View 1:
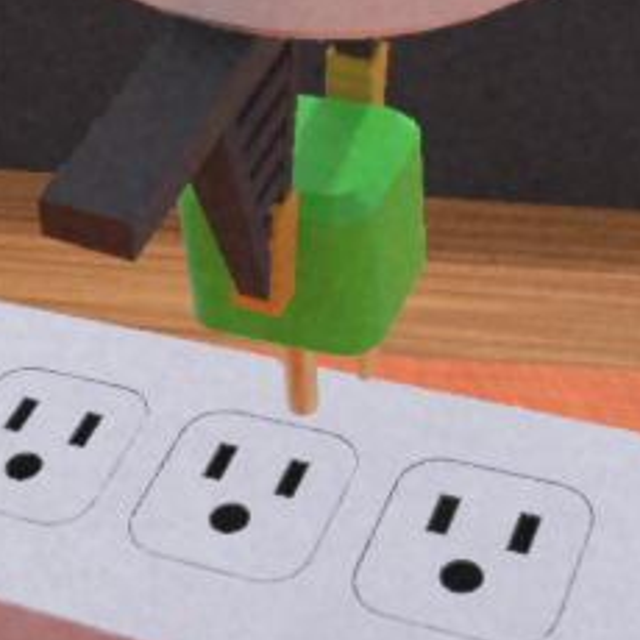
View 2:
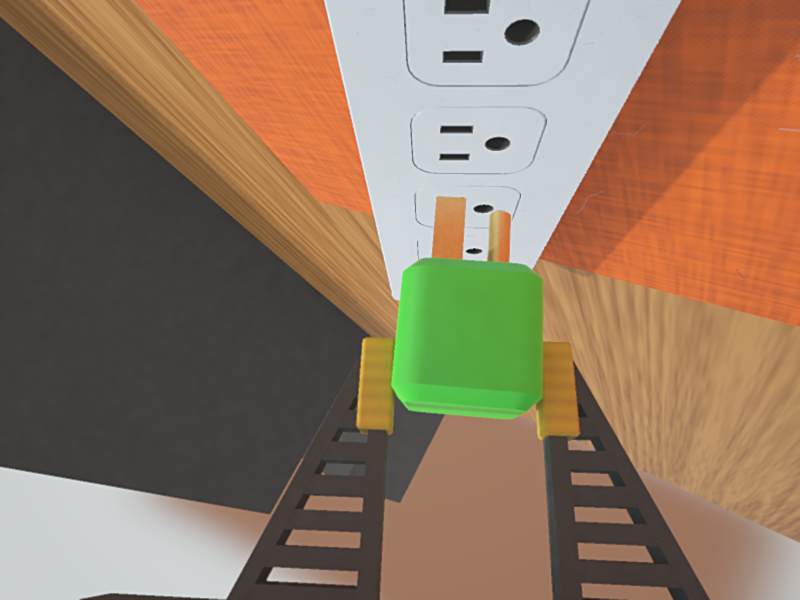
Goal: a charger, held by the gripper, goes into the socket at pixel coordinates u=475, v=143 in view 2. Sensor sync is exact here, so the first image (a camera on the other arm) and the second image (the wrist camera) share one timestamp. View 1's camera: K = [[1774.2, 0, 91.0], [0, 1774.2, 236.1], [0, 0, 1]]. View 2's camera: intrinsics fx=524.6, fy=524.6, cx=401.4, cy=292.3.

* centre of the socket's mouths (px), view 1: (243, 491)
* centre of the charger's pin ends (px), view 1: (318, 382)
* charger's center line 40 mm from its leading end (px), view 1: (298, 159)
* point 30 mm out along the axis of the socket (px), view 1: (220, 356)
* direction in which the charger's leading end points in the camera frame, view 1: [0.14, 0.81, 0.58]
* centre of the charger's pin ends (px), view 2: (473, 212)
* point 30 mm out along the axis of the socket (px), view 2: (475, 250)
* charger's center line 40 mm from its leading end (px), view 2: (463, 394)
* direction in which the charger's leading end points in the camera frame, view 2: [0.09, -0.95, 0.29]
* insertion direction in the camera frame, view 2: [0.04, -0.96, 0.29]
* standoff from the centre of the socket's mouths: 2.7 cm
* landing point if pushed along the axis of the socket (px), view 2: (472, 108)
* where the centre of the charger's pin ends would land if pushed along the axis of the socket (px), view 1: (333, 505)

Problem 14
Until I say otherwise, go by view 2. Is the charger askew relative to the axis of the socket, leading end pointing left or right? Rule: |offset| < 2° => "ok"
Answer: right

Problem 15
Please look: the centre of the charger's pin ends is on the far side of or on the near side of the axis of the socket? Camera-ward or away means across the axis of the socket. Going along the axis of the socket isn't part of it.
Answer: near side
